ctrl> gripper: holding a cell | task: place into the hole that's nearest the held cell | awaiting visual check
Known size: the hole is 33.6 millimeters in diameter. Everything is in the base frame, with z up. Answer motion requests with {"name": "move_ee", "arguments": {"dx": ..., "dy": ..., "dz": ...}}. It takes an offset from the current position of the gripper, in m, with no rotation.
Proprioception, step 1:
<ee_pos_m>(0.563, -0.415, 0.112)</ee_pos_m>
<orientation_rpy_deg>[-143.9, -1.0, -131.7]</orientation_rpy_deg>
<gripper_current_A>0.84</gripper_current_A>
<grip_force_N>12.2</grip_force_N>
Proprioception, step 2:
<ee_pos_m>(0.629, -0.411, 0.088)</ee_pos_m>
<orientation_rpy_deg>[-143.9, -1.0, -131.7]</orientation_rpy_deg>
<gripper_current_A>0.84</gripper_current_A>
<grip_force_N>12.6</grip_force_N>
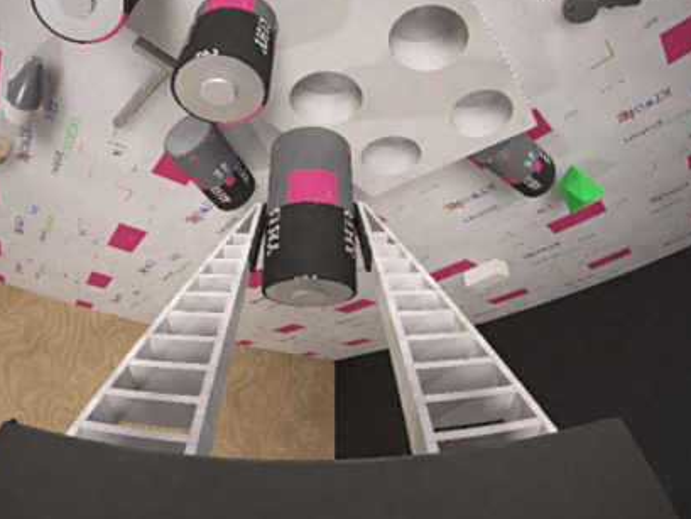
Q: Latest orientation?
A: [-143.9, -1.0, -131.7]

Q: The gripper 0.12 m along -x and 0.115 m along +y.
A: {"name": "move_ee", "arguments": {"dx": -0.120, "dy": 0.115, "dz": 0.000}}

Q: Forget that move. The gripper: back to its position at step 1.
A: {"name": "move_ee", "arguments": {"dx": -0.066, "dy": -0.004, "dz": 0.024}}
